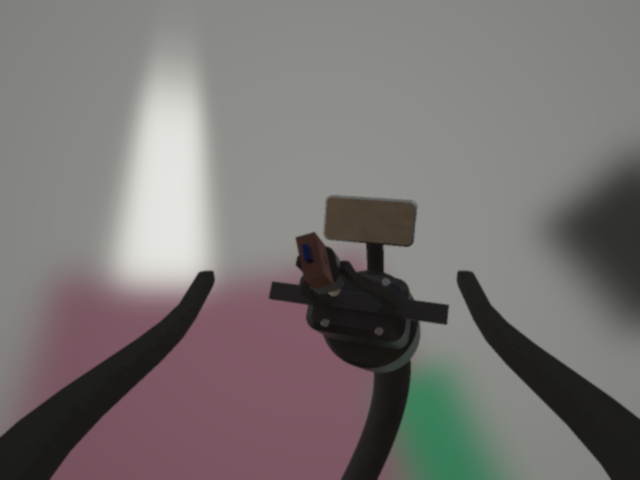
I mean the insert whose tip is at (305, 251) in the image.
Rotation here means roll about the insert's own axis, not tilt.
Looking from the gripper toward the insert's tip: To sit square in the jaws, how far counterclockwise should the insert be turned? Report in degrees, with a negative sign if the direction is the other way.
22
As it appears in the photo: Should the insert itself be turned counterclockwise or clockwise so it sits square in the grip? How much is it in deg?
Clockwise, 22 degrees
